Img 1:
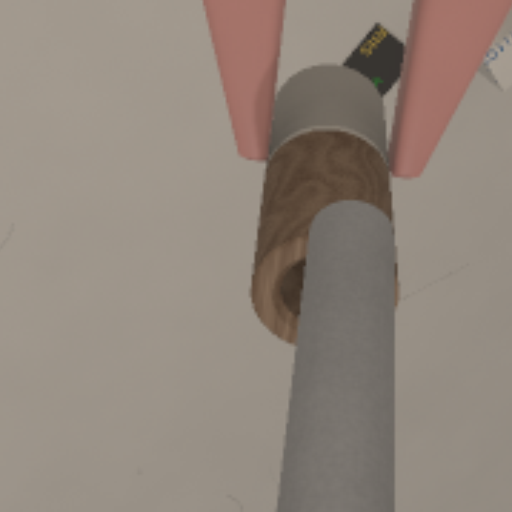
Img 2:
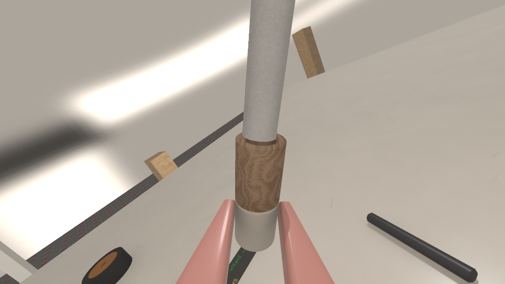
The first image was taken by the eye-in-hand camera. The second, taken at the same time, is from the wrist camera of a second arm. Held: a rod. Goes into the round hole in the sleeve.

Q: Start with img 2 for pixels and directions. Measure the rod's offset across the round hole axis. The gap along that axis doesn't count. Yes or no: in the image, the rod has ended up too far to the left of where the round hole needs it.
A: Yes

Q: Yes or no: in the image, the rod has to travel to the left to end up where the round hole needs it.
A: No

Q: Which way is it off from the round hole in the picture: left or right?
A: Left

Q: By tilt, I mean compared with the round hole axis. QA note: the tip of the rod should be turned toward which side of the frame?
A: Right

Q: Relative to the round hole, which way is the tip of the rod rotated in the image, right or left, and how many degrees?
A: Left, 2 degrees

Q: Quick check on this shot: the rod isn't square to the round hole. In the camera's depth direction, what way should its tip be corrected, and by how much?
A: Away from the camera, 2°

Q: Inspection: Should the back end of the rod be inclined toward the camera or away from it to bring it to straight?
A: The back end should be inclined 2° toward the camera.

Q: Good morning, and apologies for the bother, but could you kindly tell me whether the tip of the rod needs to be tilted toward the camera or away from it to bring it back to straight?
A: Away

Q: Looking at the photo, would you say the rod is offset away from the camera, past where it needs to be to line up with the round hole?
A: No

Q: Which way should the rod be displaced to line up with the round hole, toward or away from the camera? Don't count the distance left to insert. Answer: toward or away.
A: away

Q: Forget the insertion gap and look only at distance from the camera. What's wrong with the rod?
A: Too close to the camera.
